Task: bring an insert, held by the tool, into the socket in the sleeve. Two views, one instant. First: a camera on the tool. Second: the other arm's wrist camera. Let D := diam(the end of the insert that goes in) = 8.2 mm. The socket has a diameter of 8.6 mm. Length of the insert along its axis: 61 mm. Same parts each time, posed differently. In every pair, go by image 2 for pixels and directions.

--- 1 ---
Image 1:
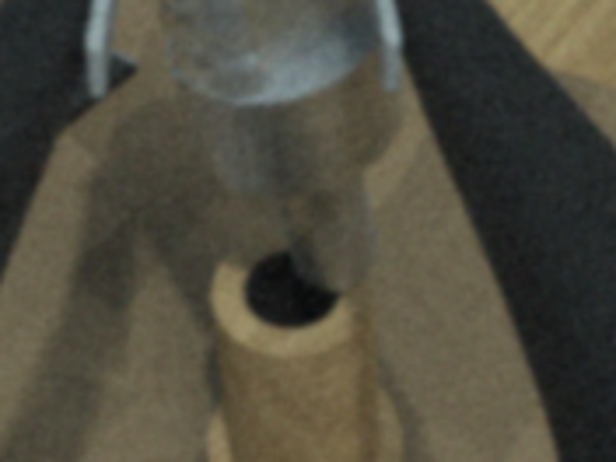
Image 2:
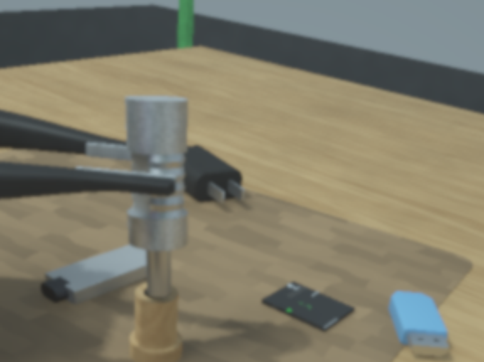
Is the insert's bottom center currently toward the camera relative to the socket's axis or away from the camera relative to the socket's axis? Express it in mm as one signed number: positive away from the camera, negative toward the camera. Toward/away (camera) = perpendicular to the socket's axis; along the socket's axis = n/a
-4.6
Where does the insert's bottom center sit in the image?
(158, 293)

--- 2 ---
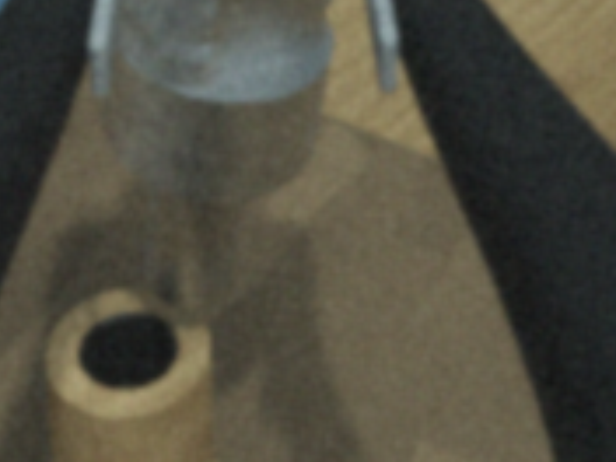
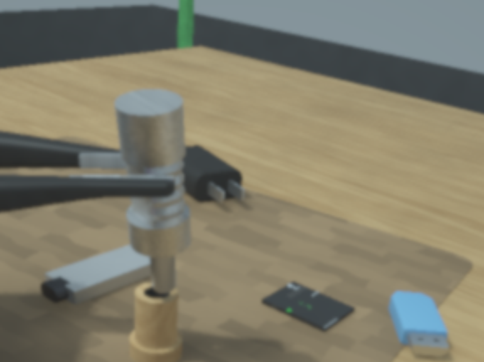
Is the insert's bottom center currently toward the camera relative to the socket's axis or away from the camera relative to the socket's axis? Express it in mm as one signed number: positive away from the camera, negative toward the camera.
-5.5
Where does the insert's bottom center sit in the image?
(164, 286)

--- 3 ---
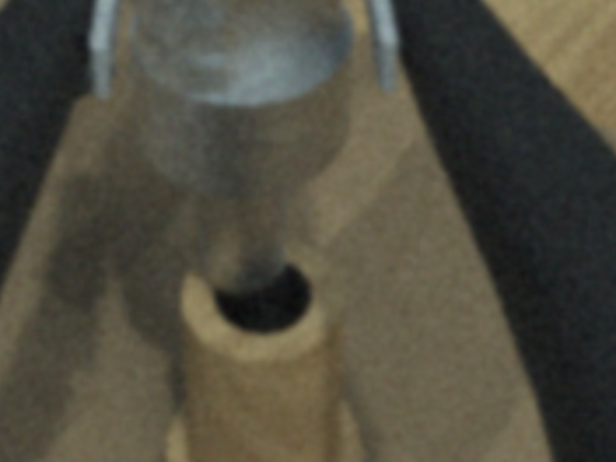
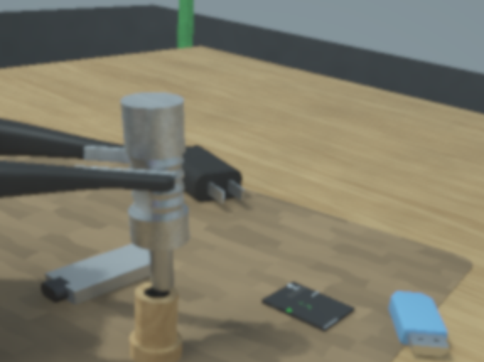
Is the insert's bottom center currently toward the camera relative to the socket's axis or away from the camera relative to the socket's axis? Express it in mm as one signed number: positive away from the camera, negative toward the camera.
+1.7
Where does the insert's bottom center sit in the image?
(162, 285)

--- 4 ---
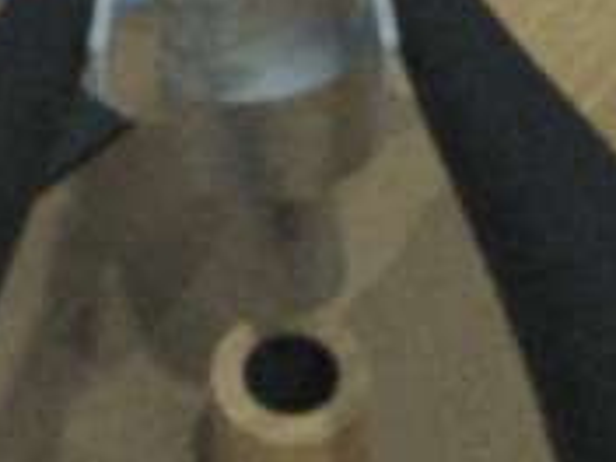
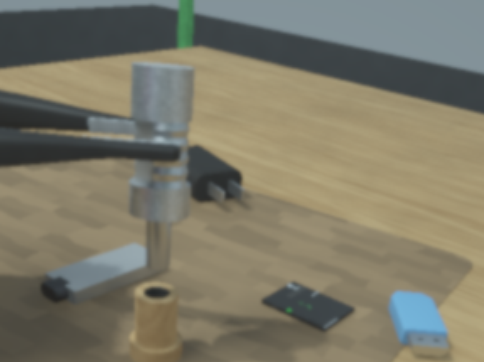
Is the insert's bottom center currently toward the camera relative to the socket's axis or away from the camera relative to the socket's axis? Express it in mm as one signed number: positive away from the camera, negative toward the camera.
-1.4
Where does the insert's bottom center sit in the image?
(157, 266)
